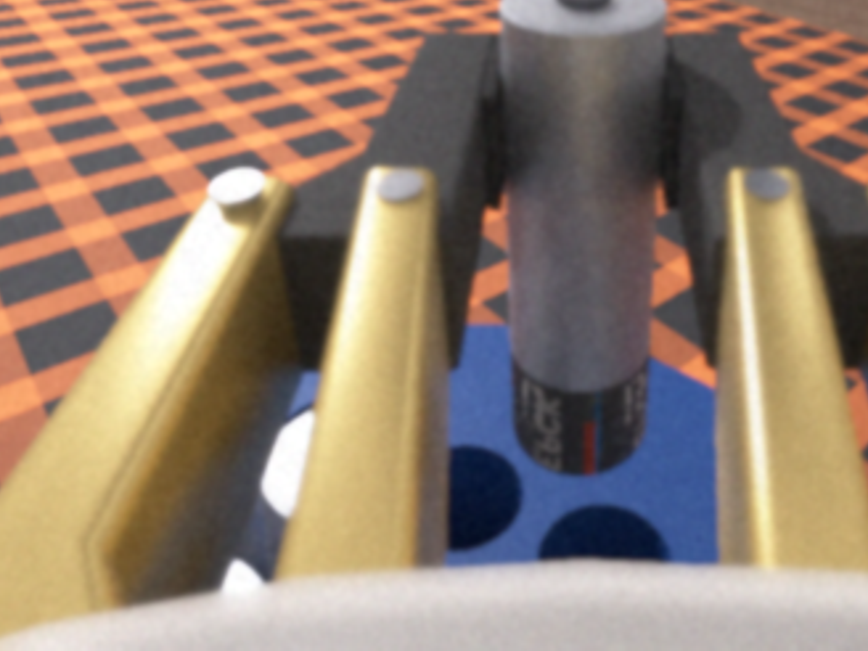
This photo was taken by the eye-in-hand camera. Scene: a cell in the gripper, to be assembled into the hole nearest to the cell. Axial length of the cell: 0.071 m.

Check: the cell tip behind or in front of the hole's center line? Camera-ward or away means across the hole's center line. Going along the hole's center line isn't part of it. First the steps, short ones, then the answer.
Tip at (579, 419), hole at (605, 562)
Gap along the axis ≈ 25.3 mm
Pushed straight in, it lands at (572, 543)
Its miss has a component of 15.6 px away from the viewer
Scale that way ≈ 5.56 px/mm
Offset = 15.6 / 5.56 = 2.8 mm
So: behind
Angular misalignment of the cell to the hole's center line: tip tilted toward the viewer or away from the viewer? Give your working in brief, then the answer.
Tip at (579, 419)
50 mm back along its center line: (582, 140)
If it were straight, that would be at (596, 126)
The difference has a component of 12.8 px toward the viewer
At about 3.09 px/mm, that's 12.8 / 3.09 = 4.1 mm
Its rear end leans asin(4.1 / 50) = 5° that way, so its tip points away from the viewer
So: away
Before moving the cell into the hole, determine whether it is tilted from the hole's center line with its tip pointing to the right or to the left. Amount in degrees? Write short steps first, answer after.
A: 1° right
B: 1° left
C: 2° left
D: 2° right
Tip at (579, 419)
50 mm back along its center line: (582, 140)
If it were straight, that would be at (596, 126)
The difference has a component of 12.7 px to the left
At about 7.29 px/mm, that's 12.7 / 7.29 = 1.7 mm
Its rear end leans asin(1.7 / 50) = 2° that way, so its tip points to the right
So: D
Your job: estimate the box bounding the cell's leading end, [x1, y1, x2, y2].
[513, 368, 646, 478]
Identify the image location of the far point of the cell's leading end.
(584, 368)
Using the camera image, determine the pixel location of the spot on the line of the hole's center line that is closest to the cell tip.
(614, 436)
